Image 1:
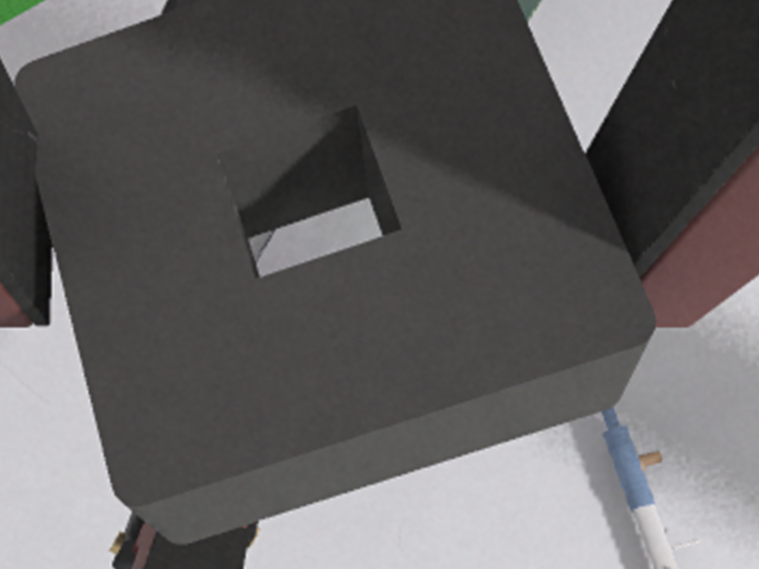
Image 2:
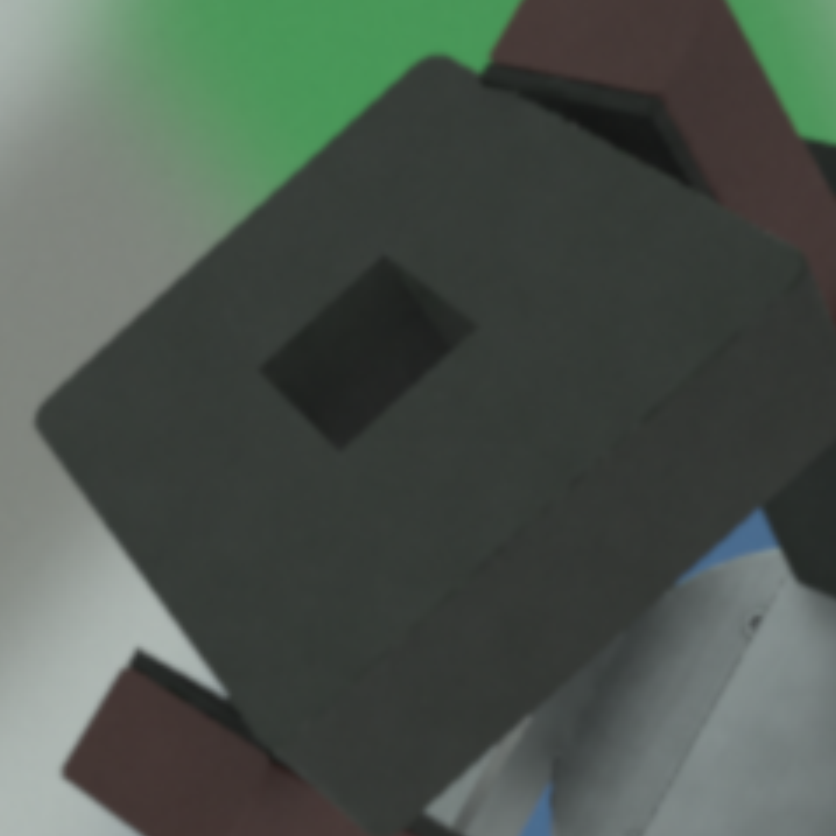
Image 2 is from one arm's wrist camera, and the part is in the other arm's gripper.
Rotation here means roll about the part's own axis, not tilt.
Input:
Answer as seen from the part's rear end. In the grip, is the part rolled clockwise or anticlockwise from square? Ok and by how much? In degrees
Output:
anticlockwise, 16°
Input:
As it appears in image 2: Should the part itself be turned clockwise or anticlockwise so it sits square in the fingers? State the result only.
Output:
anticlockwise
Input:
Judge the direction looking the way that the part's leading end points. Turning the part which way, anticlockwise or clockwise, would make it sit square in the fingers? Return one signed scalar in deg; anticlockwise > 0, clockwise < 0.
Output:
-16
